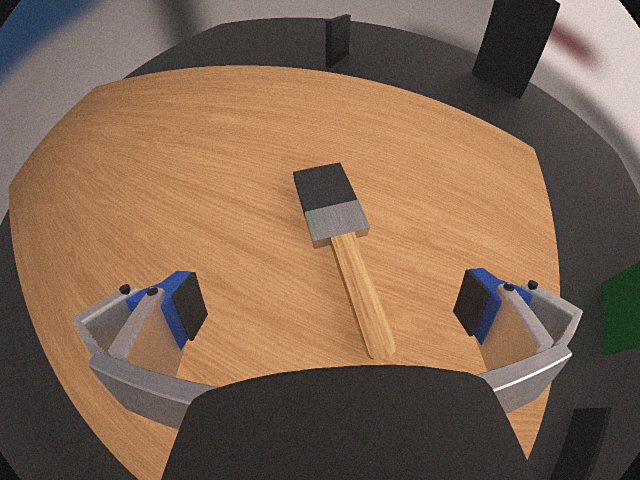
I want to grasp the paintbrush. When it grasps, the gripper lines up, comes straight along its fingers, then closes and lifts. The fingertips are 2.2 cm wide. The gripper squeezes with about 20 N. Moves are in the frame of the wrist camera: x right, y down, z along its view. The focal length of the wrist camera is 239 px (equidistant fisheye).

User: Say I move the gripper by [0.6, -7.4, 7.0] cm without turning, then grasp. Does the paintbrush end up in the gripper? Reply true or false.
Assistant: false
